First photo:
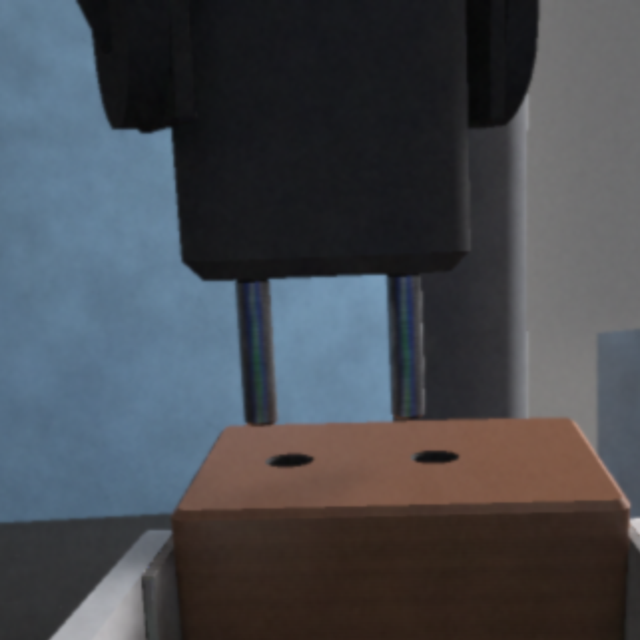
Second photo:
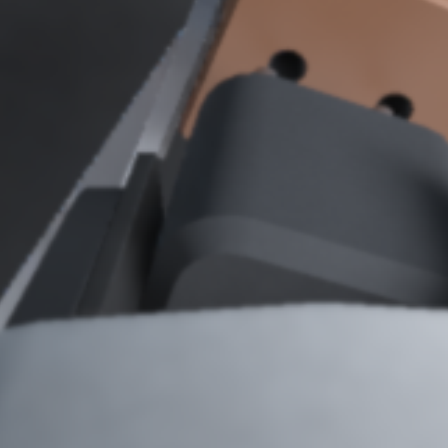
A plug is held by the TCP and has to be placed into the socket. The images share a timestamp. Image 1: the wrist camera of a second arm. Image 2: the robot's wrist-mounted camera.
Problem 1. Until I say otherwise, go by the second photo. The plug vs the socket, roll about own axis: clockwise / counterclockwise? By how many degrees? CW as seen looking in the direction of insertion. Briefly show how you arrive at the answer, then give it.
Across its tip, its midline runs from (251, 74) to (391, 120)
Matched to the socket, that would run from (252, 70) to (389, 124)
So it's rolled about 3° counterclockwise
So: 3 degrees counterclockwise
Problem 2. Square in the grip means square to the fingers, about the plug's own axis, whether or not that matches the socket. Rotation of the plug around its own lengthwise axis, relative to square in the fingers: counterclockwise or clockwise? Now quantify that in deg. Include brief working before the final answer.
Across its tip, its midline runs from (251, 74) to (391, 120)
Square in the fingers, that would run from (247, 98) to (396, 97)
So it's rolled about 21° clockwise
So: 21 degrees clockwise
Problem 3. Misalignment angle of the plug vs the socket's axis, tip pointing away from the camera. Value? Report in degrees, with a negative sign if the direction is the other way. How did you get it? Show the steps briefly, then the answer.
Tip at (322, 97)
30 mm back along its center line: (323, 204)
If it were straight, that would be at (317, 220)
The difference has a component of 15.5 px closer to the camera
At about 6.43 px/mm, that's 15.5 / 6.43 = 2.4 mm
Its tail end leans asin(2.4 / 30) = 5° that way, so its tip points farther from the camera
So: 5
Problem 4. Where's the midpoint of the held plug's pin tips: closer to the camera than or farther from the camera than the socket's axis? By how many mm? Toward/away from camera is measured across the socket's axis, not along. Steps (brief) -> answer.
The second photo: tip at (322, 97), socket at (341, 88)
The first photo: tip at (335, 420), socket at (362, 458)
Let g be the gap along the axis, d the offset away from the second photo's camera, and s the offset to the right in the second photo
s ≈ -3.1 mm
In the second photo it looks 1.4 mm out along the axis: 0.49 g + 0.87 d + 0.02 s = 1.4
In the first photo it looks 5.0 mm out along the axis: 0.96 g - 0.26 d + 0.1 s = 5.0
Solving: g = 5.2 mm, d = -1.2 mm
So: 1.2 mm closer
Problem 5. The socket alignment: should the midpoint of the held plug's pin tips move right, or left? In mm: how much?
3.1 mm right
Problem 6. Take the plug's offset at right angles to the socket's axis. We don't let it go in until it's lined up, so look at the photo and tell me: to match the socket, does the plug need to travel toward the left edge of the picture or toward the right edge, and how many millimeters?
Toward the right edge, 3.1 mm
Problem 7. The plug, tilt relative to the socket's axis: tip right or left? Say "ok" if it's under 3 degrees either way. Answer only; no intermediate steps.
ok
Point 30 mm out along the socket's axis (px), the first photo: (354, 223)
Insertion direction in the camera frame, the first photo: [0.02, 0.95, 0.30]
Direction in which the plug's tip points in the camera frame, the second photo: [-0.01, -0.44, 0.90]
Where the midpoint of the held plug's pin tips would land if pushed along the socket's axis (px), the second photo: (322, 81)
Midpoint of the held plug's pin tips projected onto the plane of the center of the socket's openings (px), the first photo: (336, 459)
